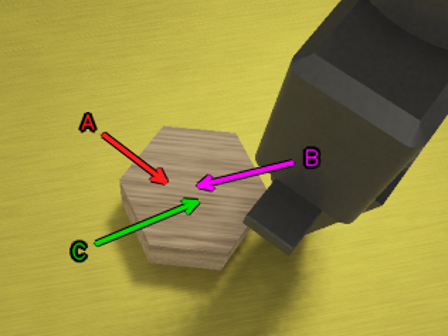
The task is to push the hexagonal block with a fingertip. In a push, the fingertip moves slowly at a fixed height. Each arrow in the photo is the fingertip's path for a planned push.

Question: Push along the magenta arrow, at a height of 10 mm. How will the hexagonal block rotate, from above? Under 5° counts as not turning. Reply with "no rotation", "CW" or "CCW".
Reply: CCW
